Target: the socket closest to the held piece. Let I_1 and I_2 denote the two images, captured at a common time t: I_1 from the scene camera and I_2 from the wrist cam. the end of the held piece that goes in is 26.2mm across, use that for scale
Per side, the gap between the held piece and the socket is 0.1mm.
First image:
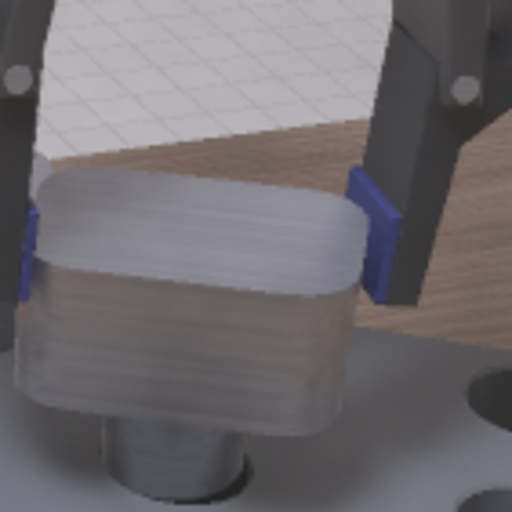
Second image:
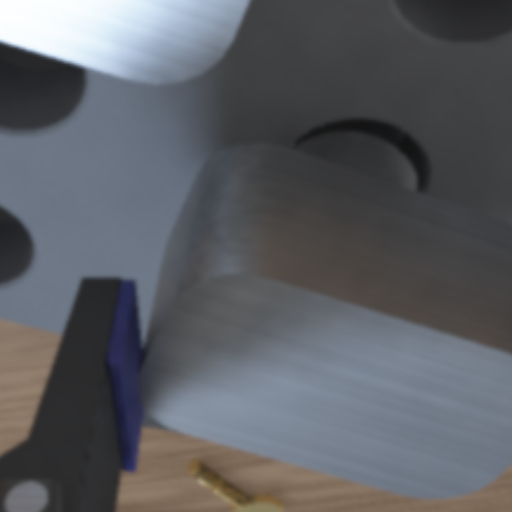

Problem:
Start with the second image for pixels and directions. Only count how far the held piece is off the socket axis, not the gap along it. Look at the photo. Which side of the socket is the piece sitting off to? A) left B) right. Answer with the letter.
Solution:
A

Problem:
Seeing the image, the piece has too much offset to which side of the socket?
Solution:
The left

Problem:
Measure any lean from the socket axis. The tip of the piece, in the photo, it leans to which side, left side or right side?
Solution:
right

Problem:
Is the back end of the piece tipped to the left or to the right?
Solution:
left

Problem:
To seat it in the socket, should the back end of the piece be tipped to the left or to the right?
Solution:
right
